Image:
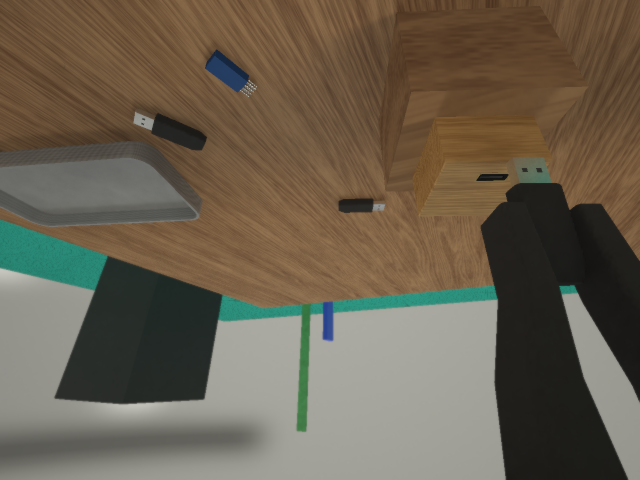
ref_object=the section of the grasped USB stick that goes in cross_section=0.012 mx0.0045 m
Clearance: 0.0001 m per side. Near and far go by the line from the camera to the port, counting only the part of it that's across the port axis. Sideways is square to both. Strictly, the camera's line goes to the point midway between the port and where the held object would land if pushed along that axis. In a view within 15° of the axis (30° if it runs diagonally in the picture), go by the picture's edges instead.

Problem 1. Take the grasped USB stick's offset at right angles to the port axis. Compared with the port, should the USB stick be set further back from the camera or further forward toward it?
Further back

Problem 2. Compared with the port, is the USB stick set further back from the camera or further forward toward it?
Further forward

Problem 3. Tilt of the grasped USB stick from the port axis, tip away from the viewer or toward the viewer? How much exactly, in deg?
5° toward

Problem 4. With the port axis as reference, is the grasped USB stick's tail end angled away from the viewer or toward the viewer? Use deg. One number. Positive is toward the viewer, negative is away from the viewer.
-5
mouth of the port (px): (492, 177)
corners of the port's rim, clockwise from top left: (480, 174), (510, 173), (504, 180), (475, 180)
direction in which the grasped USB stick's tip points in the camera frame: [0.01, -0.93, 0.36]
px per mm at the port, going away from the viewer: 1.2
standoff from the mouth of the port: 3.3 mm
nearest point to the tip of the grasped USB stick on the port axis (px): (494, 183)
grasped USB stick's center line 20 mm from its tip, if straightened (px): (541, 204)
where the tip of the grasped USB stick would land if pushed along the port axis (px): (521, 153)
